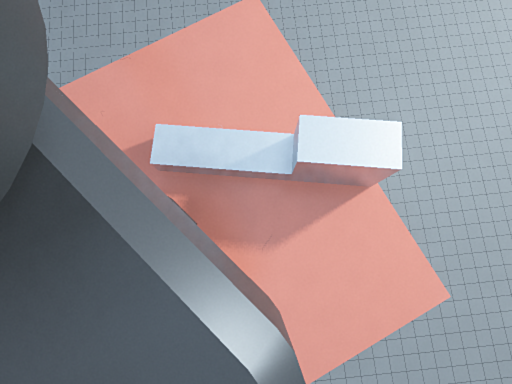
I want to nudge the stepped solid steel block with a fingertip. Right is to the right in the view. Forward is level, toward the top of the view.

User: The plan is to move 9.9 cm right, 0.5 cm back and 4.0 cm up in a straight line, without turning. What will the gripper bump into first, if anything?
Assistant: Nothing
